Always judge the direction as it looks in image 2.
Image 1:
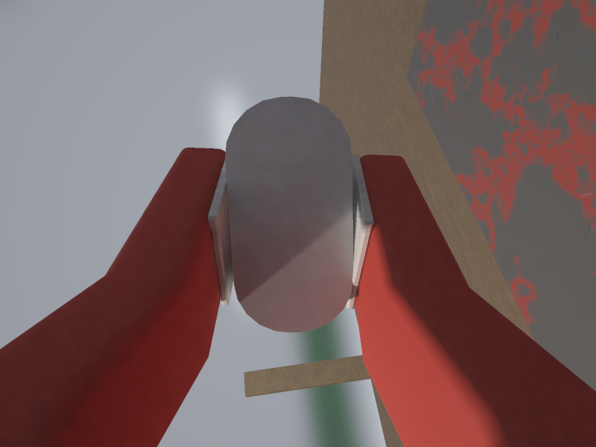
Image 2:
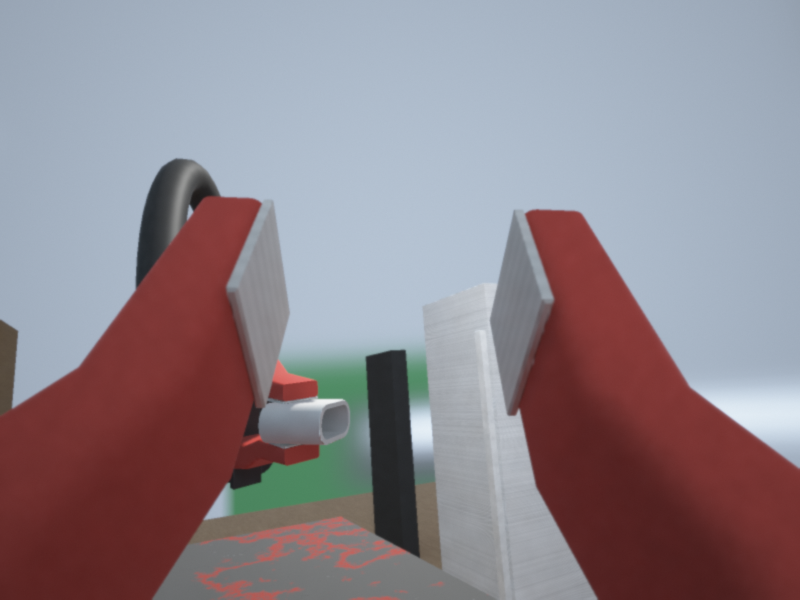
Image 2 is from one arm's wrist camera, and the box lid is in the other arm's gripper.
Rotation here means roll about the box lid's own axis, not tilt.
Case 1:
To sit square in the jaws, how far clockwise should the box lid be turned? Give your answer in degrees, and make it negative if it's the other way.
-4
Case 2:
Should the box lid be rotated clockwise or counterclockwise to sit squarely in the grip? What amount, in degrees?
Counterclockwise, 4°
